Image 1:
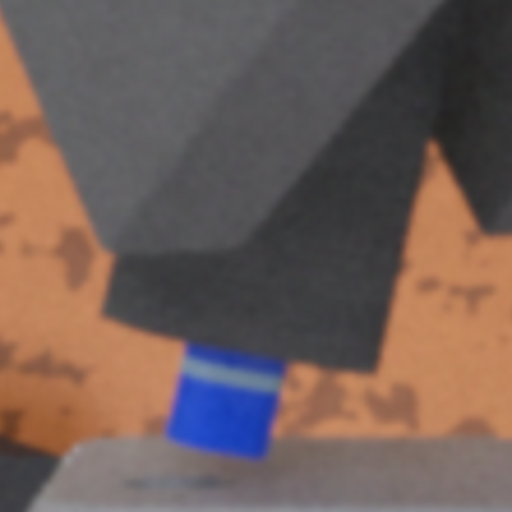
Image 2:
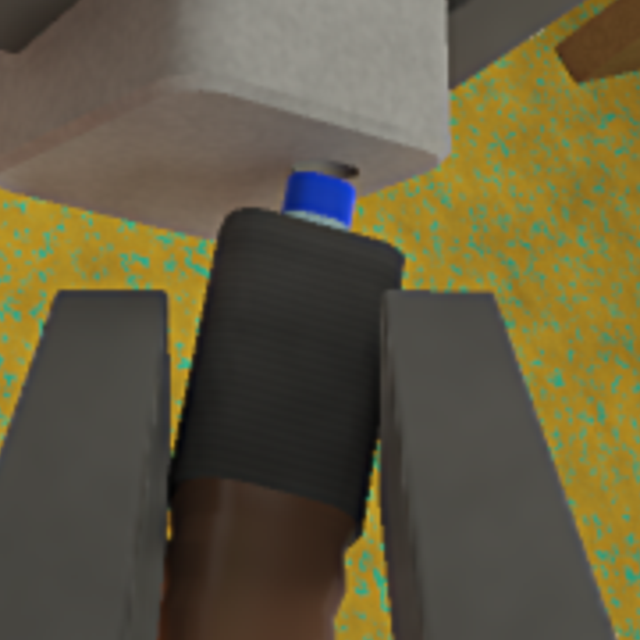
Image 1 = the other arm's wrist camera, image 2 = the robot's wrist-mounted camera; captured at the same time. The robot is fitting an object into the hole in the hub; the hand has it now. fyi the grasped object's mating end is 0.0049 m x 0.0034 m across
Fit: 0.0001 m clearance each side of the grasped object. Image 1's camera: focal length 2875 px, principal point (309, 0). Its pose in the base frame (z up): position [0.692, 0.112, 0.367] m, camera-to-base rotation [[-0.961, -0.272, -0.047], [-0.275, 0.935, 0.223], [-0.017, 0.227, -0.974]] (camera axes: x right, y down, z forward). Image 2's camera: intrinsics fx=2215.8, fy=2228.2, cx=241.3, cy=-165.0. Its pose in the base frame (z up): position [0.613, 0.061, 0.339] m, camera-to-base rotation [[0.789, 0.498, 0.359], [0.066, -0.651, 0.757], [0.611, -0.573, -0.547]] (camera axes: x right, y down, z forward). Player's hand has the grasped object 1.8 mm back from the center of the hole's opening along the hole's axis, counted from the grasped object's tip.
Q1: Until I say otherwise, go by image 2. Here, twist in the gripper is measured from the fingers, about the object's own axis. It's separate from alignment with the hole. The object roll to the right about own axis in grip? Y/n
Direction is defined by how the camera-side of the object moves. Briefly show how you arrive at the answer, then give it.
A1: Across its tip, its midline runs from (288, 176) to (355, 194)
Square in the fingers, that would run from (287, 179) to (356, 190)
So it's rolled about 13° to the right
Answer: Yes
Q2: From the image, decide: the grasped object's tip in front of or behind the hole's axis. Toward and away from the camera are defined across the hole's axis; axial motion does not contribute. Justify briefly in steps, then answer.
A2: Image 2: tip at (322, 185), hole at (325, 170)
Image 1: tip at (215, 447), hole at (180, 483)
Let g be the gap along the axis, d the offset away from image 2's camera, and s the offset to the right in image 2
s ≈ -0.3 mm
In image 2 it looks 1.0 mm out along the axis: 0.95 g + 0.33 d = 1.0
In image 1 it looks 1.6 mm across the axis (right is positive): -0.61 d - 0.79 s = 1.6
Solving: g = 1.8 mm, d = -2.2 mm
Answer: In front
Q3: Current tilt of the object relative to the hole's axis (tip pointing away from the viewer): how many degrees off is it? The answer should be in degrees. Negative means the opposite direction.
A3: 8
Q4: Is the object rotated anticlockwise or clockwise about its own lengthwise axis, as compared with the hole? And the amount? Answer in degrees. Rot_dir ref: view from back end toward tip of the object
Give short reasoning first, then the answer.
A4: Across its tip, its midline runs from (288, 176) to (355, 194)
Matched to the hole, that would run from (295, 170) to (348, 199)
So it's rolled about 26° anticlockwise
Answer: Anticlockwise, 26 degrees
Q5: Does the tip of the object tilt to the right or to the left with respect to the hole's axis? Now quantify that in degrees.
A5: Right, 10 degrees
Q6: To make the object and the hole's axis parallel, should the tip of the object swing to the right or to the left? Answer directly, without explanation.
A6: Left
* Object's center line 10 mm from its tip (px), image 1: (265, 229)
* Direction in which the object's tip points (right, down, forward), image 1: [-0.22, 0.97, -0.04]
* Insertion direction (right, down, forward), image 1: [0.00, 1.00, -0.03]
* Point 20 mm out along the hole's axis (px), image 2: (329, 462)
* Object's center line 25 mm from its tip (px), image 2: (257, 544)
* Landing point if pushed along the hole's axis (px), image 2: (321, 159)
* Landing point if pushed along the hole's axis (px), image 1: (215, 487)
